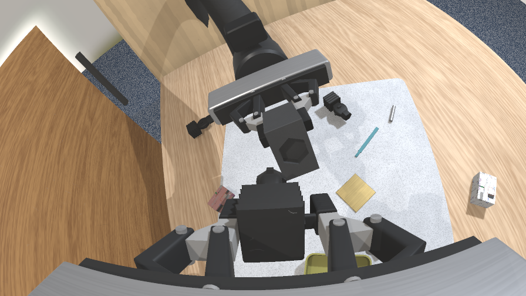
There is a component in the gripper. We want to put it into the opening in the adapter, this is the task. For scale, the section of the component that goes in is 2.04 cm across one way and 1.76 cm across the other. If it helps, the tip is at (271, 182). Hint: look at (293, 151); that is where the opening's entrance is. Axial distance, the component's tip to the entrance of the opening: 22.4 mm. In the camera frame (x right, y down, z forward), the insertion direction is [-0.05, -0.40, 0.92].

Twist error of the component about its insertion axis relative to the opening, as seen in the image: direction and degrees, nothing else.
clockwise 19°
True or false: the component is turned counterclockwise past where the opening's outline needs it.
False
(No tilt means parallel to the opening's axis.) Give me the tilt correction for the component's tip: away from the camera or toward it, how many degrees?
Toward the camera, 12°
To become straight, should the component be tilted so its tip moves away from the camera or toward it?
It should be tilted so its tip moves toward the camera.
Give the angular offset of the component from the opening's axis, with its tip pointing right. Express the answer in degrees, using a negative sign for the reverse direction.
1
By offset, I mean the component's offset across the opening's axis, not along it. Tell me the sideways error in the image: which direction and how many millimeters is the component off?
Left, 18.9 mm
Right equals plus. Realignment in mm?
18.9 mm
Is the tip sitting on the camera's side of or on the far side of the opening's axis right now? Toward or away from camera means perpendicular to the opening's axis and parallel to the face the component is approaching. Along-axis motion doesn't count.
far side
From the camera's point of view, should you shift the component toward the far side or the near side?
The near side
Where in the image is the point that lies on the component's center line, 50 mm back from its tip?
(271, 222)
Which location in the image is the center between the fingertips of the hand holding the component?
(277, 208)
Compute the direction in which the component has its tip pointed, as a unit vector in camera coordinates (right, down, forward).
[0.01, -0.20, 0.98]
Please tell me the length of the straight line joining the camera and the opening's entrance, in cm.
16.5 cm
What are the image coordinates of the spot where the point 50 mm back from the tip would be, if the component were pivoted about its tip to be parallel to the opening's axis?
(278, 240)
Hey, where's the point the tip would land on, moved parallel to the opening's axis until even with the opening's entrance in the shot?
(269, 165)
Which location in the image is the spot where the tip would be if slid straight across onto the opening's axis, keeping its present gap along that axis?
(299, 166)
